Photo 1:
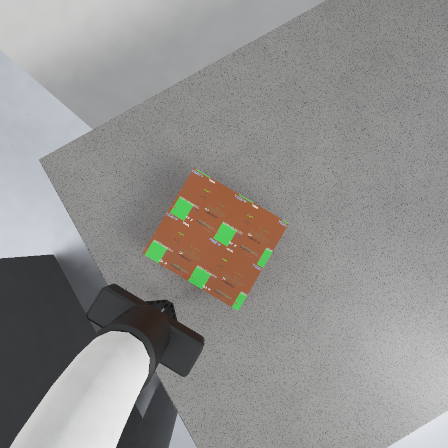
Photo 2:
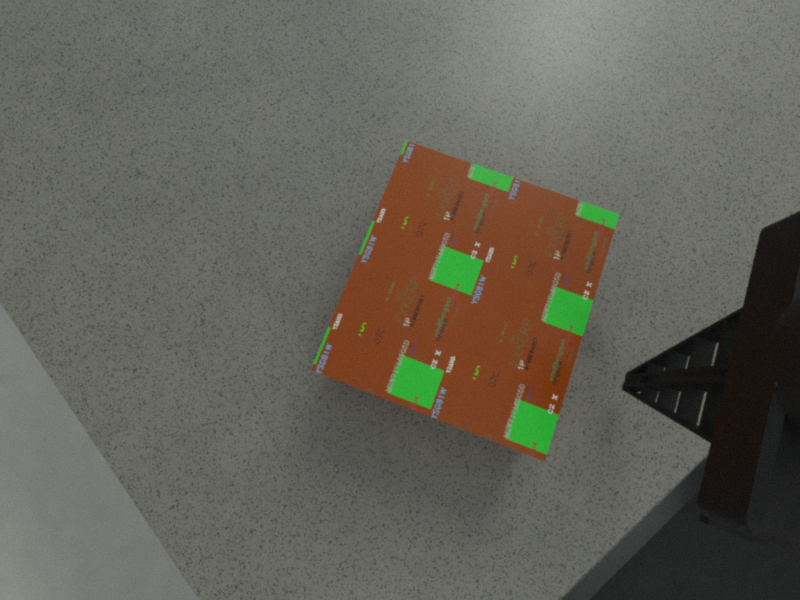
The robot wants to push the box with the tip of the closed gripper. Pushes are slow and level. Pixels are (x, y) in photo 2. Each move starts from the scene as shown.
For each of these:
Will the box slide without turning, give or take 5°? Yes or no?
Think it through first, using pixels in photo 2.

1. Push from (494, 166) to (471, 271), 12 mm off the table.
Center of mass: (464, 298)
Looking along the push, its line passes 2 mm left of the center of mass.
That leaves almost no lever to turn it.
Answer: Yes

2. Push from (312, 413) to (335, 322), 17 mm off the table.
Center of mass: (464, 298)
Looking along the push, its line passes 73 mm left of the center of mass.
Pushing on the left turns it clockwise.
Answer: No

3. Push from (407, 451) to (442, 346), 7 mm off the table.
Center of mass: (464, 298)
Looking along the push, its line passes 2 mm left of the center of mass.
That leaves almost no lever to turn it.
Answer: Yes

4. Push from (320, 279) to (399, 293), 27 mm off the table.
Center of mass: (464, 298)
Looking along the push, its line passes 3 mm right of the center of mass.
That leaves almost no lever to turn it.
Answer: Yes

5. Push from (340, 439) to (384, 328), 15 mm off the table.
Center of mass: (464, 298)
Looking along the push, its line passes 39 mm left of the center of mass.
Pushing on the left turns it clockwise.
Answer: No
